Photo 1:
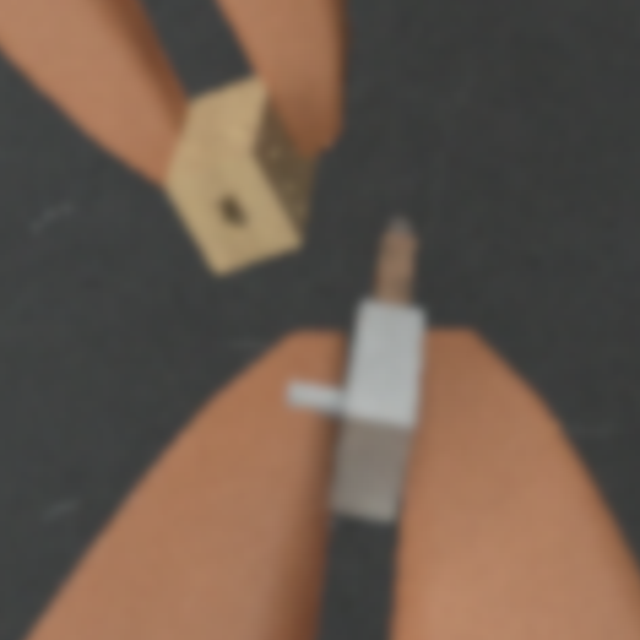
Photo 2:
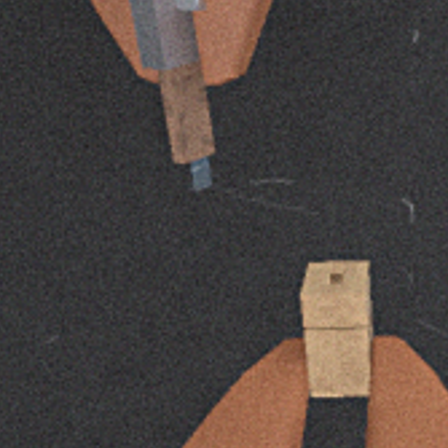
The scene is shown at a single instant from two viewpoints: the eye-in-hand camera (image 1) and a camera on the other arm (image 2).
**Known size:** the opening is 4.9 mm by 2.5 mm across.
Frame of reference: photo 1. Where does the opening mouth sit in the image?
(233, 214)

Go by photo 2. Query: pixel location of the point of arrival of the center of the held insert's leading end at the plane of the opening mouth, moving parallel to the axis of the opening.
(214, 281)

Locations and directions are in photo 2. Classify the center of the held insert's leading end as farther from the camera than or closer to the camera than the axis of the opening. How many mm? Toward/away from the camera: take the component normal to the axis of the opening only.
5 mm farther

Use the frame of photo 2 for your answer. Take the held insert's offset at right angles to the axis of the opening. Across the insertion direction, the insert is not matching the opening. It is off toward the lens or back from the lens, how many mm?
Back from the lens, 5 mm.

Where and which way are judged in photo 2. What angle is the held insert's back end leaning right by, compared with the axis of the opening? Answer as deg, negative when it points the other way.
-1

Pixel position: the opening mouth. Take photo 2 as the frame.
(335, 277)

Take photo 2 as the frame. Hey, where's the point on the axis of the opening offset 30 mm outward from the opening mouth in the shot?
(324, 130)

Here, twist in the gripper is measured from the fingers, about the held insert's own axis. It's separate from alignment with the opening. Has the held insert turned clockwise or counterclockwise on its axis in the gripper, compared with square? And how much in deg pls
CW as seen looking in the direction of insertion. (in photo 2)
Can't tell exactly from this view: probably between 19 deg clockwise and 20 deg counterclockwise. A closer look or another angle would help.

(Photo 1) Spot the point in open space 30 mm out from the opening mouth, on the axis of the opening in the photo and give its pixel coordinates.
(197, 350)

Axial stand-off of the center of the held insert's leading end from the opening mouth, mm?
20 mm

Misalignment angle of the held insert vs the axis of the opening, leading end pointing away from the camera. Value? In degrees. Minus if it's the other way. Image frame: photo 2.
+2

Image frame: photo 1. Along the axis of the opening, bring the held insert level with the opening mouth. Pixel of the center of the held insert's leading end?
(406, 151)

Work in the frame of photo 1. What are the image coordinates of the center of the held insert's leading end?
(397, 235)

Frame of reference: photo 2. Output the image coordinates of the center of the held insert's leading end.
(200, 187)

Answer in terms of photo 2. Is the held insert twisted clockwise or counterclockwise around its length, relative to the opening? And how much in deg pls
Hard to tell from this view: somewhere between 67 deg clockwise and 27 deg clockwise. A closer look or another angle would help.

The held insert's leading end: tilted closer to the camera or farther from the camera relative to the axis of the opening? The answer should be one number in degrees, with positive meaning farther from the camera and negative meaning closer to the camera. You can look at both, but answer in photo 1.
+2

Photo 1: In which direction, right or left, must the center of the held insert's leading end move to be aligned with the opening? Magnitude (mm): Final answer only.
20 mm left
